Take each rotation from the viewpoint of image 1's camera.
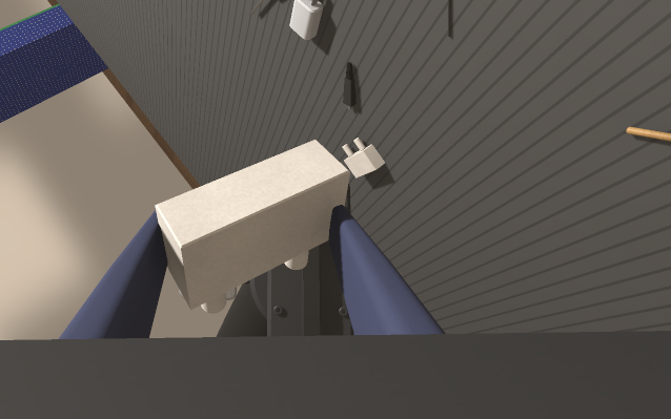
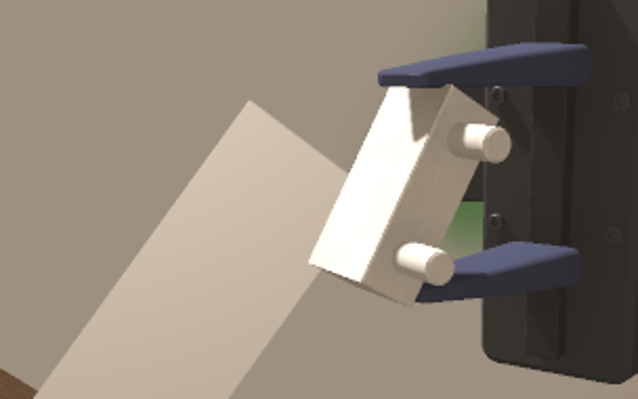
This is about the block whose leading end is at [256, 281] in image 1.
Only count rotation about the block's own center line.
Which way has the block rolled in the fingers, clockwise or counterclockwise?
Counterclockwise
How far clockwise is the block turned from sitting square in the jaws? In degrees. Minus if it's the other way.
-30
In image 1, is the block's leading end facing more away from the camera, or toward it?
Away
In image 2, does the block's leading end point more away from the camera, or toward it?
Toward
